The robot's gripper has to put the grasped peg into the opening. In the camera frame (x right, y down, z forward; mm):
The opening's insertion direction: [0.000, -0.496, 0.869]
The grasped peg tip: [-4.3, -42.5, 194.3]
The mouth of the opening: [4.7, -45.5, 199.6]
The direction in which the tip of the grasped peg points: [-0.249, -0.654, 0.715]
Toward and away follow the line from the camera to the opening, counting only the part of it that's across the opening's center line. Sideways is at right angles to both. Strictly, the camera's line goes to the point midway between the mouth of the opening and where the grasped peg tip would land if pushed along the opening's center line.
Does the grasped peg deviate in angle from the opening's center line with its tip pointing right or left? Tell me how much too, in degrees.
Left, 14.3°

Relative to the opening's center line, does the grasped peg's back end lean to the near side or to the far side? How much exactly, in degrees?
Far side, 12.8°

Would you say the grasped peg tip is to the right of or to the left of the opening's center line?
Left
